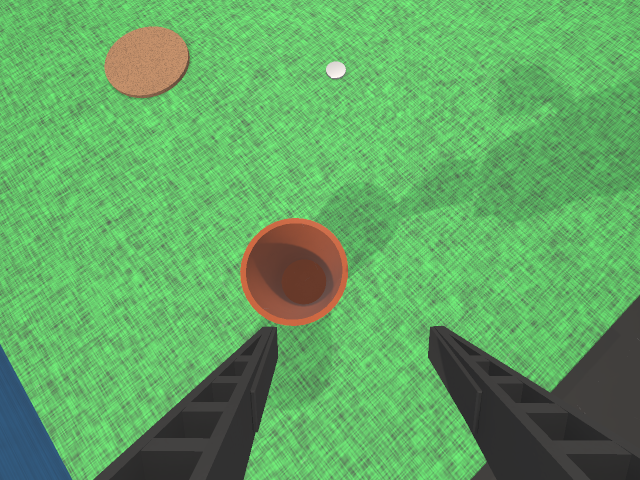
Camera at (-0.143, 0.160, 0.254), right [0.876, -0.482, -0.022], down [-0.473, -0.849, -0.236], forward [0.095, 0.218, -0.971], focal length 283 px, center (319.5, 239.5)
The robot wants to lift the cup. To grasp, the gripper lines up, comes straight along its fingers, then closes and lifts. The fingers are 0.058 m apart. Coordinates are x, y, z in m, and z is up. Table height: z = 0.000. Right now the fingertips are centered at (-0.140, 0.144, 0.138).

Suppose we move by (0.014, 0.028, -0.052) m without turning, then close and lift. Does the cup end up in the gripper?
No

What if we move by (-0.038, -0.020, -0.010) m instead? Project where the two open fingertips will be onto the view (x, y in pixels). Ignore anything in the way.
(217, 435) and (365, 436)

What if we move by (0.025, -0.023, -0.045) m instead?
(353, 349) and (463, 349)
